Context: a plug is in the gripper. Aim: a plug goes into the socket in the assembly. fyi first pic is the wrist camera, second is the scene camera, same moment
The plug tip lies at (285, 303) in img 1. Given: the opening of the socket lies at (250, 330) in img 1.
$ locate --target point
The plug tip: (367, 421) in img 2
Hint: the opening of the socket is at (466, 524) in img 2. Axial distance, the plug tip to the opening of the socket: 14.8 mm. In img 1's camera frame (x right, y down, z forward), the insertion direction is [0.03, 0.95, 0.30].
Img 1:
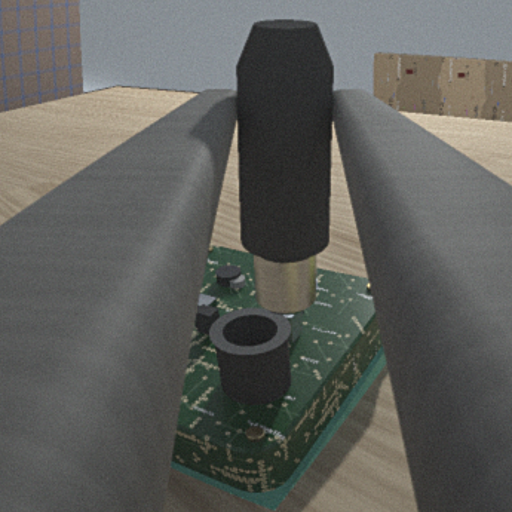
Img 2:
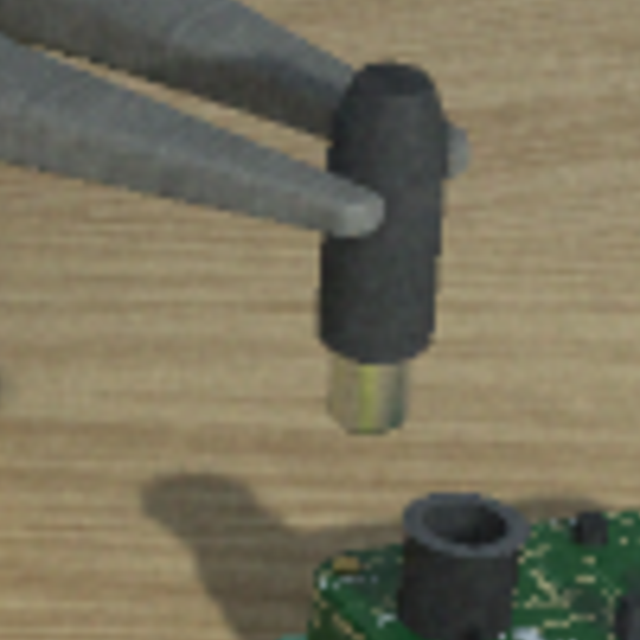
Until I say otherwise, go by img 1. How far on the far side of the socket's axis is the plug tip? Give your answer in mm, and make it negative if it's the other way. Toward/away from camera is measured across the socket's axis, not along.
-13
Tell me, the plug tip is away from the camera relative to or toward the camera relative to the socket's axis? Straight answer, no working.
Toward
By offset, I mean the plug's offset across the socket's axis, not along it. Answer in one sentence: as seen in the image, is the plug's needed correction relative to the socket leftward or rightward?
Its needed correction is leftward.
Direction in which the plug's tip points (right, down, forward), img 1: [-0.03, 0.95, 0.31]
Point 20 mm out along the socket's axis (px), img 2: (482, 398)
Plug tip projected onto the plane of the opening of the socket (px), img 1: (290, 363)
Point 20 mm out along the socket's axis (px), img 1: (241, 251)
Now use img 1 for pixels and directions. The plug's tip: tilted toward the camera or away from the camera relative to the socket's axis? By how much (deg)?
Away, 1°
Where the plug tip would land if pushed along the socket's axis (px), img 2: (356, 514)
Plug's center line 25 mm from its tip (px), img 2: (379, 262)
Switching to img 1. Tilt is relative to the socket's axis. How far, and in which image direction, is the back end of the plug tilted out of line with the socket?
3° to the right
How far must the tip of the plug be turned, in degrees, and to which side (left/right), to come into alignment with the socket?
3 degrees, right
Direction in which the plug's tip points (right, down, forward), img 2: [-0.03, 0.87, 0.50]
